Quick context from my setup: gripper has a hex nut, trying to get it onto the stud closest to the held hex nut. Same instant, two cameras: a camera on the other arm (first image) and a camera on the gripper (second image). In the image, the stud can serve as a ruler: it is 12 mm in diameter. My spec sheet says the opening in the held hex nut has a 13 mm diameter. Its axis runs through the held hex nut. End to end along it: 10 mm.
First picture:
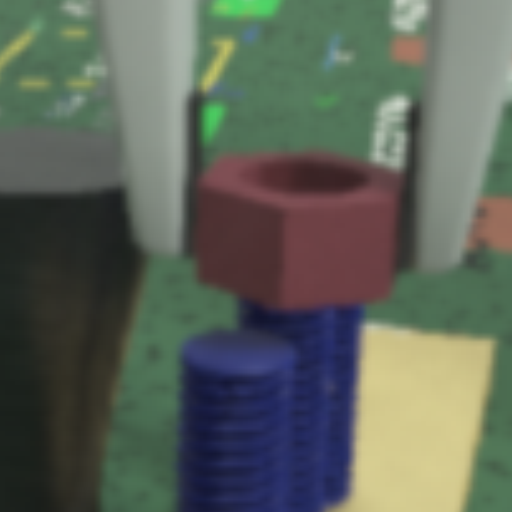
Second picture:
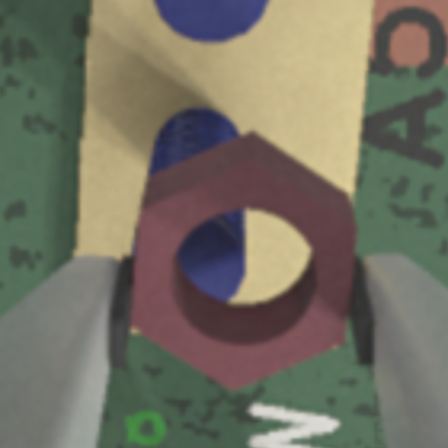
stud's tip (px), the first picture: [237, 348]
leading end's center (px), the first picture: [300, 275]
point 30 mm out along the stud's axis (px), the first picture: [248, 49]
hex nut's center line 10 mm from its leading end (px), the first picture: [305, 179]
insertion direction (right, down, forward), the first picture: [-0.02, 0.96, 0.28]
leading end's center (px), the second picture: [243, 240]
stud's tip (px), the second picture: [187, 265]
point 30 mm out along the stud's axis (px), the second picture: [175, 395]
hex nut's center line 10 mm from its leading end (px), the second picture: [243, 278]
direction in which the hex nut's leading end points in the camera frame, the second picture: [-0.02, -0.13, 0.99]
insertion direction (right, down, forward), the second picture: [-0.02, -0.13, 0.99]
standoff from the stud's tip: 6.3 mm
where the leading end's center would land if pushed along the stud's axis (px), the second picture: [242, 218]
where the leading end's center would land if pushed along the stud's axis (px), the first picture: [297, 334]

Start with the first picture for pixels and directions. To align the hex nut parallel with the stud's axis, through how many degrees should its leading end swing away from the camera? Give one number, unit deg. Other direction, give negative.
0

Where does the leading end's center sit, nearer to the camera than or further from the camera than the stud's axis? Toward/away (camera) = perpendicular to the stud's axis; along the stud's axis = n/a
further

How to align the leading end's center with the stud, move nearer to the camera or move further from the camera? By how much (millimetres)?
4.5 mm nearer
